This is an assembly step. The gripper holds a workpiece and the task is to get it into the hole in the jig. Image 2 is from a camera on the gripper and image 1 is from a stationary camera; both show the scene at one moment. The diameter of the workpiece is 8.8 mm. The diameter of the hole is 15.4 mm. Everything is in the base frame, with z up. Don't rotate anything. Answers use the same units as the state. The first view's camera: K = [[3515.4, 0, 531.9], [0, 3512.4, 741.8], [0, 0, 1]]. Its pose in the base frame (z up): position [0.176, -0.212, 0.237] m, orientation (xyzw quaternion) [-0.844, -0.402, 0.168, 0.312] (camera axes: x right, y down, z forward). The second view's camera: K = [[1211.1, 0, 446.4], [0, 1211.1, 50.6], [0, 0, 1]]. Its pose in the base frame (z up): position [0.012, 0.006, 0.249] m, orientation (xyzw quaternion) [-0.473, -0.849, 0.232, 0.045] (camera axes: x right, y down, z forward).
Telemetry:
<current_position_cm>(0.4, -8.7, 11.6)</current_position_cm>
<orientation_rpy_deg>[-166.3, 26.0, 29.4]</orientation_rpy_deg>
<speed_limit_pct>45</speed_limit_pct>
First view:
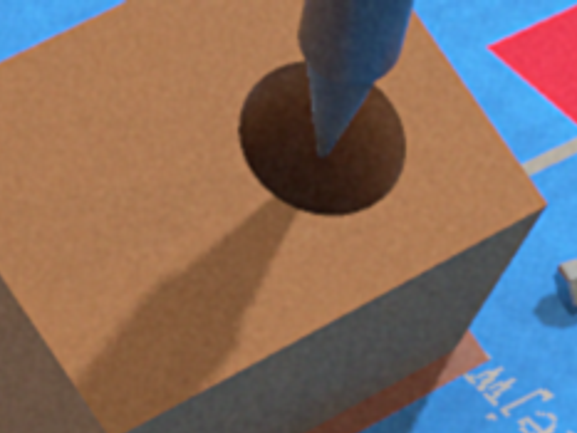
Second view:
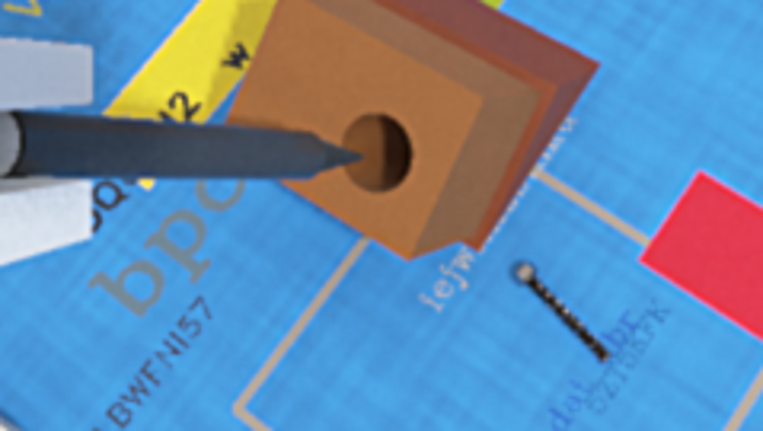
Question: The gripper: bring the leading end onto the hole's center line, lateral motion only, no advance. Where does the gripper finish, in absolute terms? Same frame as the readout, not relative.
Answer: (0.3, -8.5, 11.7)
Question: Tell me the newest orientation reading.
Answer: [-166.3, 26.0, 29.4]
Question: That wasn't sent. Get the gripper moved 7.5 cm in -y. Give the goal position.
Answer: (0.4, -16.2, 11.6)
